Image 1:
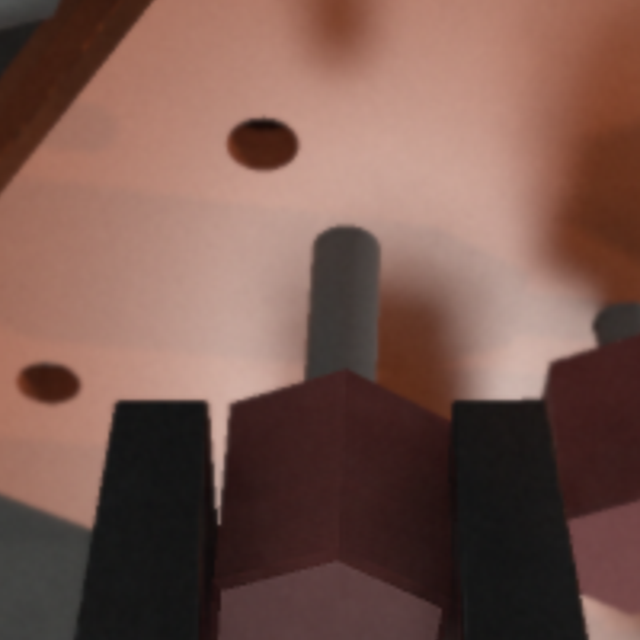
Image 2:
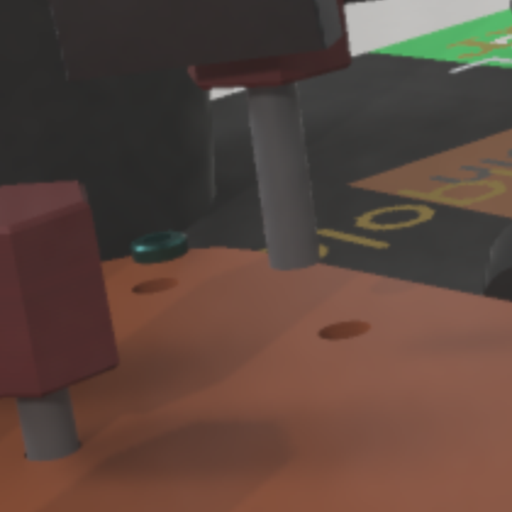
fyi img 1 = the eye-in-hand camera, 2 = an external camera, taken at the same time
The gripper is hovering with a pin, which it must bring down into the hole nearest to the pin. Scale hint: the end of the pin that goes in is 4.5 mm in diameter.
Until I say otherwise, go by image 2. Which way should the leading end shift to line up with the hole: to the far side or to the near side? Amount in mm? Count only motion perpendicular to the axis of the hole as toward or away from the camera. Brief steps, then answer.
Image 2: leading end at (295, 263), hole at (344, 330)
Image 1: leading end at (346, 250), hole at (262, 144)
Let g be the gap along the axis, d the offset away from image 2's camera, and s the offset to the right in image 2
s ≈ -3.3 mm
In image 2 it looks 6.4 mm out along the axis: 0.95 g + 0.31 d = 6.4
In image 1 it looks 5.7 mm across the axis (right is positive): -0.93 d - 0.36 s = 5.7
Solving: g = 8.3 mm, d = -4.9 mm
So: Far side, 4.9 mm

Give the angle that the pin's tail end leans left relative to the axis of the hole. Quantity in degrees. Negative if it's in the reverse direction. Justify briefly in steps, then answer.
Leading end at (295, 263)
10 mm back along its center line: (280, 152)
If it were straight, that would be at (275, 154)
The difference has a component of 4.4 px right
At about 11.43 px/mm, that's 4.4 / 11.43 = 0.4 mm
Its tail end leans asin(0.4 / 10) = 2° that way, so its leading end points left
So: -2
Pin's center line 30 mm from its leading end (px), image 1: (328, 616)
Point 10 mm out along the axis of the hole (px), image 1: (260, 252)
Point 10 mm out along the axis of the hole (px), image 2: (326, 224)
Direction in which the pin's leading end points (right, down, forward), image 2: [0.14, 0.98, 0.11]
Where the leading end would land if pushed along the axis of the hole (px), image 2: (311, 352)
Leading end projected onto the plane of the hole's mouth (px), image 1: (345, 161)
